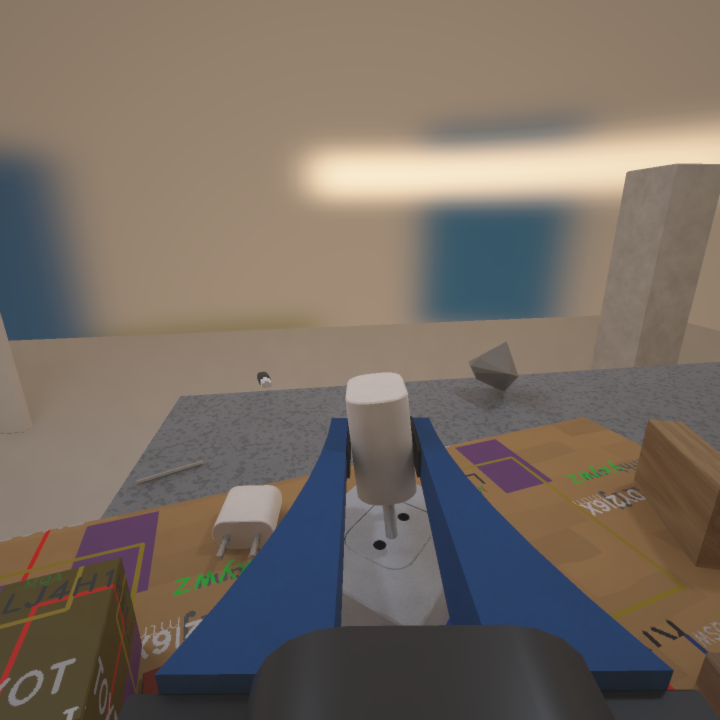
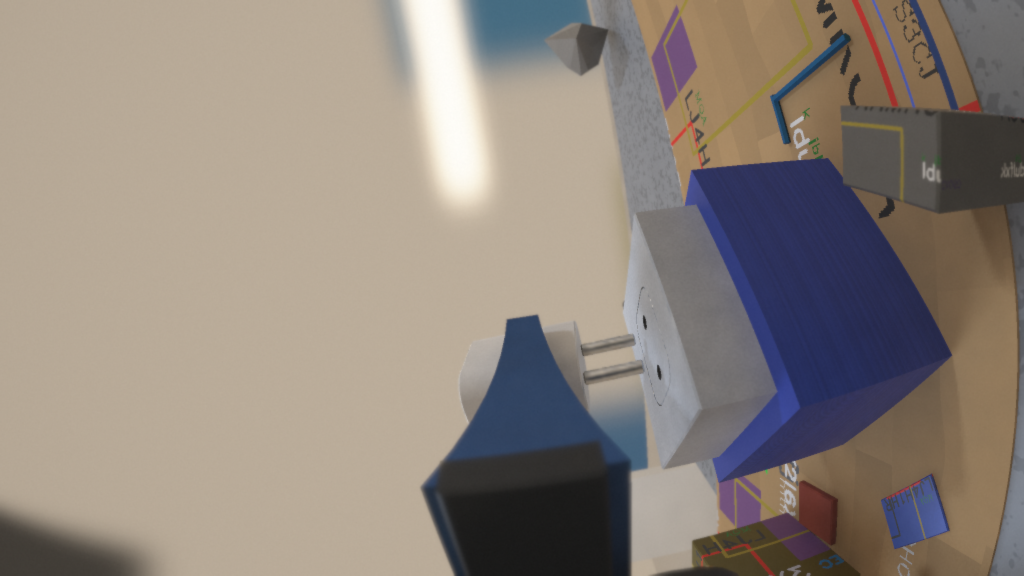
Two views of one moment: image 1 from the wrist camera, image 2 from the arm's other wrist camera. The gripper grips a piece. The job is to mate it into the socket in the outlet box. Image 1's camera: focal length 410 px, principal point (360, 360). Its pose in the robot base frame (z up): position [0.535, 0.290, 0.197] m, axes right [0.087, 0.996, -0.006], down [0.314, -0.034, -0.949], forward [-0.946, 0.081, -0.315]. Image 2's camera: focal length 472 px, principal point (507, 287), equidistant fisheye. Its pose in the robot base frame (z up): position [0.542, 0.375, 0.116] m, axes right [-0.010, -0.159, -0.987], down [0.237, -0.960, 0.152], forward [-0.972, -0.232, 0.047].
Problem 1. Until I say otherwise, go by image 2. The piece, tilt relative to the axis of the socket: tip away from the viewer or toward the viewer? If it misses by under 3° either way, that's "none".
Toward
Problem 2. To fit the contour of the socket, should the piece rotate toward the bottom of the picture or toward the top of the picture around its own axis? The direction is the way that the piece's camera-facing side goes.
Down
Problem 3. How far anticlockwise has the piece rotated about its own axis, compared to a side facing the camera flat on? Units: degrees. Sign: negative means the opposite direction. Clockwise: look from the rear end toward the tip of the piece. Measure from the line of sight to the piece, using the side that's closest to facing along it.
-29
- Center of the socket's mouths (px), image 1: (392, 530)
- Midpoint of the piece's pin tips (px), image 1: (390, 521)
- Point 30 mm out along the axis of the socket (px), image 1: (393, 465)
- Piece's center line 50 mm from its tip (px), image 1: (377, 401)
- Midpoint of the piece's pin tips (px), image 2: (639, 351)
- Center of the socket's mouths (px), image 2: (651, 346)
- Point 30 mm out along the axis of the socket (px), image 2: (561, 361)
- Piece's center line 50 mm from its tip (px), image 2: (491, 381)
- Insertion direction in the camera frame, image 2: [0.99, -0.15, -0.05]
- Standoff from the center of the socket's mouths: 4.5 mm
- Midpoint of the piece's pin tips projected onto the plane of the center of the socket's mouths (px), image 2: (652, 349)
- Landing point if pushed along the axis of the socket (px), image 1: (389, 530)
